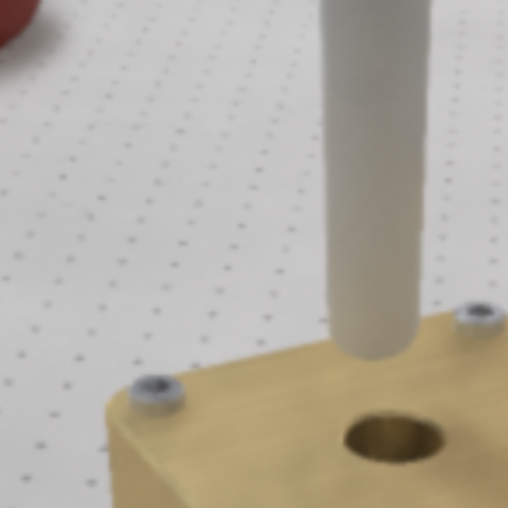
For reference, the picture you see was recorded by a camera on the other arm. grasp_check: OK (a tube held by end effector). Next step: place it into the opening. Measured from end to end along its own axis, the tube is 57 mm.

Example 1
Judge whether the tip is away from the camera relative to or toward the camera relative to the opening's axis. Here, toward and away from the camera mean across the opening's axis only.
away
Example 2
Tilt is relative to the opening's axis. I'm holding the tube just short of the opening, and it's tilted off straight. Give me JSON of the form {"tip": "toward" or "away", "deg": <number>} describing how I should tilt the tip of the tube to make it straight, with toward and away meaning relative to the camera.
{"tip": "toward", "deg": 15}
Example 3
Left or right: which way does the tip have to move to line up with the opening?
right
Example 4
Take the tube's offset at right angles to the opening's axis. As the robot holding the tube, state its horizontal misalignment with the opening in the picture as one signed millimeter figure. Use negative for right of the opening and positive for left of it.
+2.5 mm
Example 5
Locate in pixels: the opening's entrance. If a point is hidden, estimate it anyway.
(393, 436)
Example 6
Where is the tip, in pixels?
(373, 332)
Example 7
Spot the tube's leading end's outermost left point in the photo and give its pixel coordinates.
(332, 331)
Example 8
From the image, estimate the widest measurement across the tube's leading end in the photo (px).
82
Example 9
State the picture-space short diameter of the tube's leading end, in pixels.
55
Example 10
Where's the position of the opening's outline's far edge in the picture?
(394, 412)
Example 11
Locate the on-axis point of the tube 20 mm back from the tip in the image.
(374, 155)
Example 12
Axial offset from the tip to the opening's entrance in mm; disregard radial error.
7.9 mm
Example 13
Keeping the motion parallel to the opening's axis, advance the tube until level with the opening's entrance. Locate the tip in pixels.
(370, 403)
